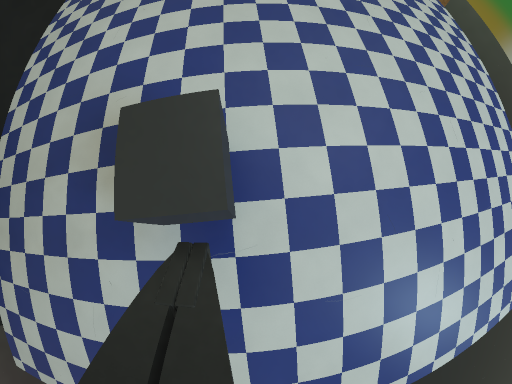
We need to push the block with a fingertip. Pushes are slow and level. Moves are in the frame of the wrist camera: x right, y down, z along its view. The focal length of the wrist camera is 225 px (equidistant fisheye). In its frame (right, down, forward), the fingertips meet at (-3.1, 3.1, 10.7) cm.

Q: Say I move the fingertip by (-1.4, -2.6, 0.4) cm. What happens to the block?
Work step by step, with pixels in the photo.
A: The push goes from (195, 254) to (170, 201).
In the photo, it goes mostly up.
The center of mass is at (183, 169). Projected to the push's height, it's at (177, 164).
The push's line passes left of the center of mass.
Pushing up, left of the center of mass, turns it clockwise.
Answer: It slides, and turns clockwise by about 10° (seen from above).

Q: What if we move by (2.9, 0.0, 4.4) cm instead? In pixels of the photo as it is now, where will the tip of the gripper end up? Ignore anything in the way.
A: (253, 237)

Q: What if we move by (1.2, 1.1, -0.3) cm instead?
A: (218, 277)
